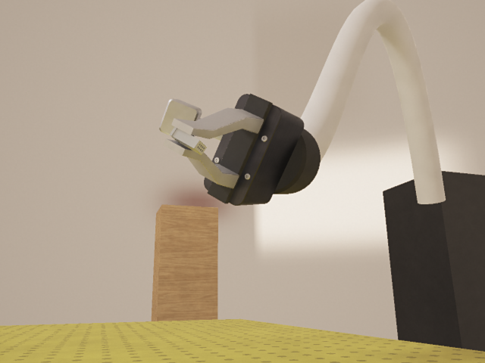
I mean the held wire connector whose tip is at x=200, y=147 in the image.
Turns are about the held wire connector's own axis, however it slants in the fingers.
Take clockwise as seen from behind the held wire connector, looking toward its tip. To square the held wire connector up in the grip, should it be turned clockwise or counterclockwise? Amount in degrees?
Clockwise, 19 deg
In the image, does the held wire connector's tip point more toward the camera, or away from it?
Toward
